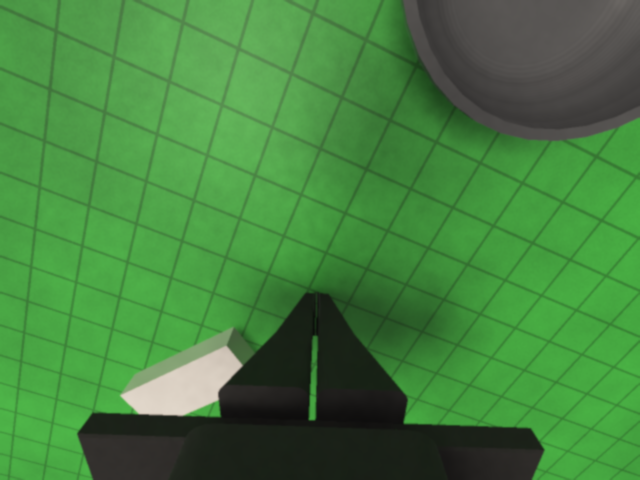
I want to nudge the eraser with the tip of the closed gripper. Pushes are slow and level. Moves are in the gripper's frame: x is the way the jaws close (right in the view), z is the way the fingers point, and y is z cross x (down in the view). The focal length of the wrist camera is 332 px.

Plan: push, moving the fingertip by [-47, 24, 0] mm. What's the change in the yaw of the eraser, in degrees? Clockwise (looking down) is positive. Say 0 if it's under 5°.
-14

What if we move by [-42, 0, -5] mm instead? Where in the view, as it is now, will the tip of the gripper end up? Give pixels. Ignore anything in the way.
[211, 305]

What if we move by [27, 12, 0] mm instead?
[379, 328]
